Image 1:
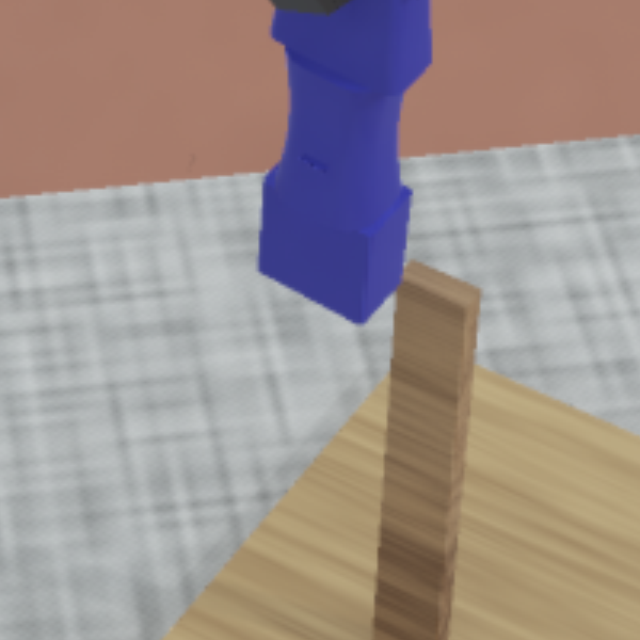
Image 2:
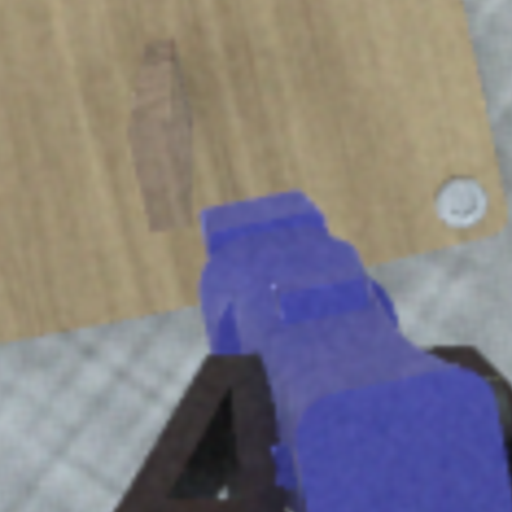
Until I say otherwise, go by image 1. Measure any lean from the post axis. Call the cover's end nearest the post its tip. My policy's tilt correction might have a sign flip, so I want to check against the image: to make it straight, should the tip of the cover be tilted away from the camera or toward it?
The tip should be tilted toward the camera.
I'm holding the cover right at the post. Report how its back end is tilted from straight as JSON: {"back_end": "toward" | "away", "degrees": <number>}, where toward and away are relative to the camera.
{"back_end": "toward", "degrees": 5}
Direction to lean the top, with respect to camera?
Away from the camera.
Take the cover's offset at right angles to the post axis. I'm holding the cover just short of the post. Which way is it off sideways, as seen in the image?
Left.
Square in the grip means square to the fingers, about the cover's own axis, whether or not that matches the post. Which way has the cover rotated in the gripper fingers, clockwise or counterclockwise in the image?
Counterclockwise
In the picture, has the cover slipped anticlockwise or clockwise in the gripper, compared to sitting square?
anticlockwise
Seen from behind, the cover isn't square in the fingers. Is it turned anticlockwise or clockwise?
anticlockwise
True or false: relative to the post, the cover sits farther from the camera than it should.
False
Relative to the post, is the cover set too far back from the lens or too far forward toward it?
Too far forward toward the lens, 1 mm.
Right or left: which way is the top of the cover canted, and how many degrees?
Right, 2 degrees
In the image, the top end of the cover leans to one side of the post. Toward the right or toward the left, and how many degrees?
Toward the right, 2°
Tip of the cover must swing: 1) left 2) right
2
